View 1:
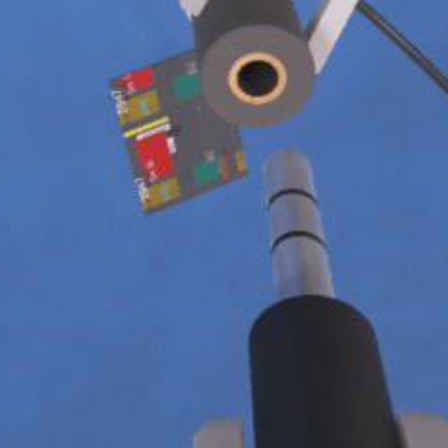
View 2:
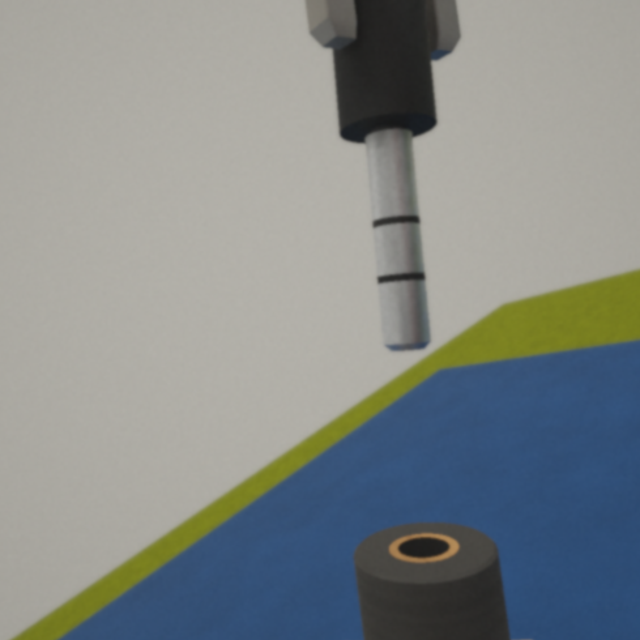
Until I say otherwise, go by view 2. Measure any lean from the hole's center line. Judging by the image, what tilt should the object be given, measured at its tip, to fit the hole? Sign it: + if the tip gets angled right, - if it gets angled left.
2.4°
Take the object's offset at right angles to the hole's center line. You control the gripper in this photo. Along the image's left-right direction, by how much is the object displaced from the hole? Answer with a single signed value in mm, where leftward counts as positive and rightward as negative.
-1.3 mm
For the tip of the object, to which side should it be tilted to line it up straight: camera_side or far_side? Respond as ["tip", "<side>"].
["tip", "far_side"]
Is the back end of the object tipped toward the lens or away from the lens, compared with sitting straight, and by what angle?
Away from the lens, 2.5°
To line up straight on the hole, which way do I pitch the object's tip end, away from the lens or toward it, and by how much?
Away from the lens, 2.5°
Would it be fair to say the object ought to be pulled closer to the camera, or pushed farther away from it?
pushed
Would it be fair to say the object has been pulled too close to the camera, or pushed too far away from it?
pulled
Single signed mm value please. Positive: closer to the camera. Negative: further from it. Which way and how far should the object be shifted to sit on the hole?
-2.7
